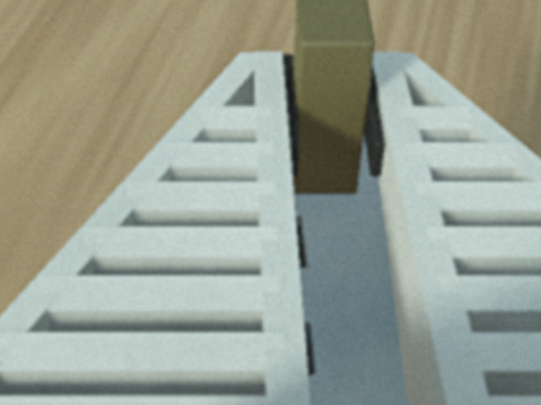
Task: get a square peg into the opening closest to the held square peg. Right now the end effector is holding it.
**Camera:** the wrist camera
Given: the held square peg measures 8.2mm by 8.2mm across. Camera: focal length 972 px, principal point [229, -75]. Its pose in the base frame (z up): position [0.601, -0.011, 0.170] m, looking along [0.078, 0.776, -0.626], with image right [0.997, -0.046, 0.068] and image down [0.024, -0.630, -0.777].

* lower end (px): [322, 170]
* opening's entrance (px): [286, 348]
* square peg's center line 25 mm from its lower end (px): [334, 22]
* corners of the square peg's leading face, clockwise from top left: [288, 145], [351, 145], [357, 196], [291, 196]
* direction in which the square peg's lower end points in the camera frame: [0.00, 0.81, 0.58]
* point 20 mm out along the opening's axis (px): [301, 277]
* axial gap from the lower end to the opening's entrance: 43.4 mm
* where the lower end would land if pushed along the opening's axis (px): [286, 342]
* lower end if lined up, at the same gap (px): [322, 175]
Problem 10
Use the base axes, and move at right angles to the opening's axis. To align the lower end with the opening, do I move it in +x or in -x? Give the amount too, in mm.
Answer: 0.0 mm
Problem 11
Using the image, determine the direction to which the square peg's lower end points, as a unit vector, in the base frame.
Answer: [0.07, -0.06, -1.00]
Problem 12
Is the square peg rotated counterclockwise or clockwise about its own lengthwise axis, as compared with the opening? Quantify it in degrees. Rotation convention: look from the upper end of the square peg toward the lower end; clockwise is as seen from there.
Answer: clockwise, 2.7°
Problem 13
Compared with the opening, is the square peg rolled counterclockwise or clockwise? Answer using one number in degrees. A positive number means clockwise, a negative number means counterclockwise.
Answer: 2.7
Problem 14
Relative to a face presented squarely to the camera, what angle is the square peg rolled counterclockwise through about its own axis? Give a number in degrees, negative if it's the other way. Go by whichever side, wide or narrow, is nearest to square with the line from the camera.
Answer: 8.2
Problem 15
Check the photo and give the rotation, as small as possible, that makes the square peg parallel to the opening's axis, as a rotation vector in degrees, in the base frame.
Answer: [3, 4, 0]
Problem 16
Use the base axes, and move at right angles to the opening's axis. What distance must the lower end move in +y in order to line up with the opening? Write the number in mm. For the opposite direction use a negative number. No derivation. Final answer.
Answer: -0.9
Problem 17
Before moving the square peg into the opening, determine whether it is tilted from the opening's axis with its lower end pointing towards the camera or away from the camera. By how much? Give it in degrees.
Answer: towards, 2.1°
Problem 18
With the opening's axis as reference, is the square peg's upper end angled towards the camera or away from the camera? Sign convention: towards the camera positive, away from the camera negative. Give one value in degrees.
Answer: -2.1
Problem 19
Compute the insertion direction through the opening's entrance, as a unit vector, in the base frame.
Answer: [0.00, 0.00, -1.00]
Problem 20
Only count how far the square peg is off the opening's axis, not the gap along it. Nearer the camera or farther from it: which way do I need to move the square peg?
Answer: Nearer the camera.
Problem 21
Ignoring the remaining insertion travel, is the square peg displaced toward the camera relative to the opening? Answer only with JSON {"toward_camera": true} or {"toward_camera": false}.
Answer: {"toward_camera": false}
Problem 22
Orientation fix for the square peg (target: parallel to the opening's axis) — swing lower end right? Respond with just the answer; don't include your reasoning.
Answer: no
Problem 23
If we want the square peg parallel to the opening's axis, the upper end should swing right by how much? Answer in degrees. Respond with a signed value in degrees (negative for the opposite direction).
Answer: 4.5
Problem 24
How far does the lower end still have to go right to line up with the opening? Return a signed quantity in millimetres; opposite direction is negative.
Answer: 0.2
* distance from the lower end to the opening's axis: 0.9 mm
